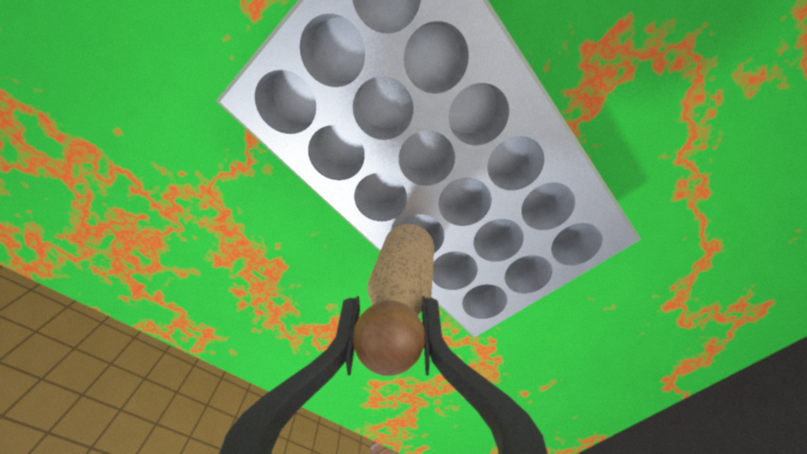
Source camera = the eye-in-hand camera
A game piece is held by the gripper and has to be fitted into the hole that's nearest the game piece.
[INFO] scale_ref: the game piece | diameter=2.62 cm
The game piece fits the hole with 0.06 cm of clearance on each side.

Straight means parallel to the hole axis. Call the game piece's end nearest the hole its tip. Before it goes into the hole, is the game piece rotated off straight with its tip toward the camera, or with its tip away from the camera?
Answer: It's rotated with its tip away from the camera.

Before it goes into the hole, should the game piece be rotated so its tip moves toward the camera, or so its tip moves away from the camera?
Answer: It should be rotated so its tip moves toward the camera.

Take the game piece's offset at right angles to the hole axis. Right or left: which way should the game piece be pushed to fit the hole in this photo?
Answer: It should be pushed to the right.

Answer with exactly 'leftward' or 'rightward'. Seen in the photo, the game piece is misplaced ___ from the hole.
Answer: leftward

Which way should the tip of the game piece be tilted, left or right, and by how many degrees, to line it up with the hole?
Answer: Left, 5.7 degrees
